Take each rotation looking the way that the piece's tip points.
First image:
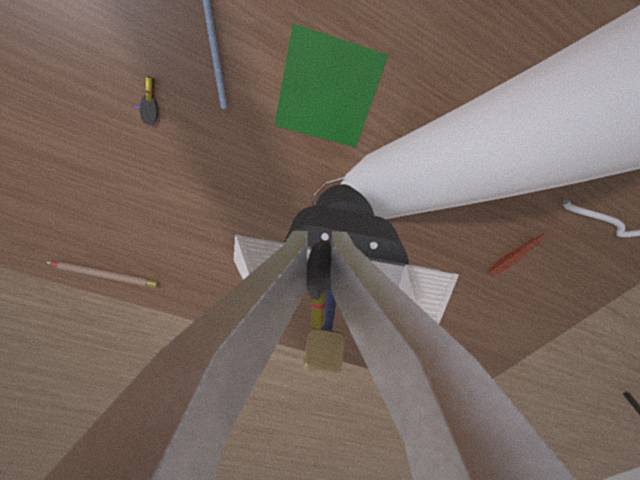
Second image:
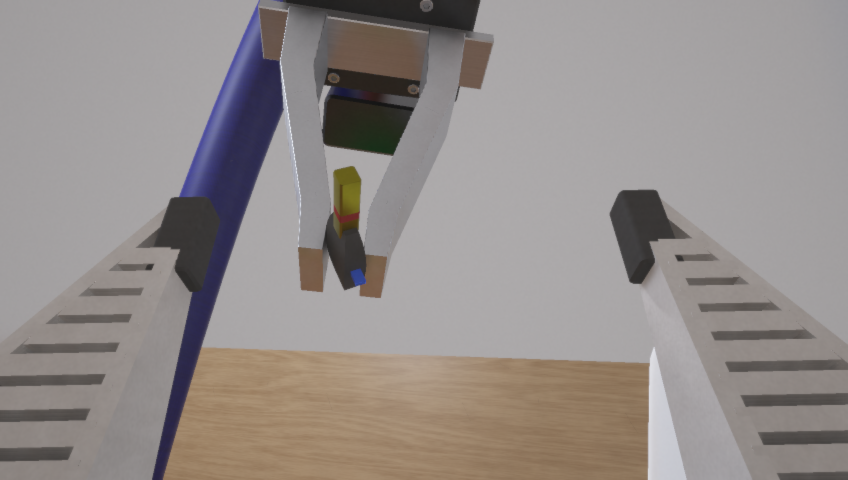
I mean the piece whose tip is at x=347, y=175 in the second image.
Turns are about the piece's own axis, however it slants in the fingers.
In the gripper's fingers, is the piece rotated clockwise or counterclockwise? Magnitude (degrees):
Clockwise, 28 degrees
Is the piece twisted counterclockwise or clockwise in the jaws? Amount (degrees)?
Clockwise, 28 degrees
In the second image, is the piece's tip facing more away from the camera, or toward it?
Toward
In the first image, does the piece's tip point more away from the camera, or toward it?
Away
